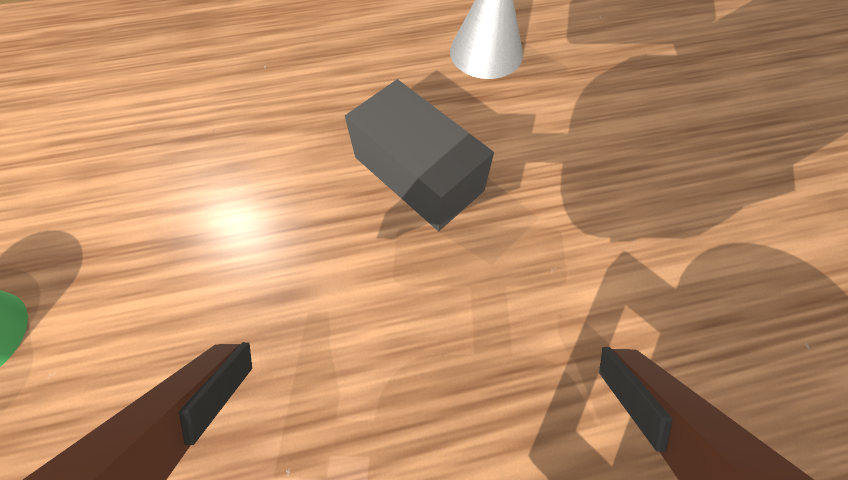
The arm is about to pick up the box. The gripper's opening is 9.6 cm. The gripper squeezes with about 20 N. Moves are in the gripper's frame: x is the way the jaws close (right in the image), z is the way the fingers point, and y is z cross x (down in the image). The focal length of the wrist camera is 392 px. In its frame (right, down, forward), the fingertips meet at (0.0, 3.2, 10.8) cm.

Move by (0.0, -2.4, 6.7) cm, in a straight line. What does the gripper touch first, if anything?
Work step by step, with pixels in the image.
Path of the gripper's tip: (425, 357) to (427, 223)
Height above the table: 5.5 cm to 1.8 cm
Nothing is in the way.
Answer: Nothing

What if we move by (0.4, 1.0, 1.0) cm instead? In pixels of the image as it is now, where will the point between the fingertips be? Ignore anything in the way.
(437, 370)
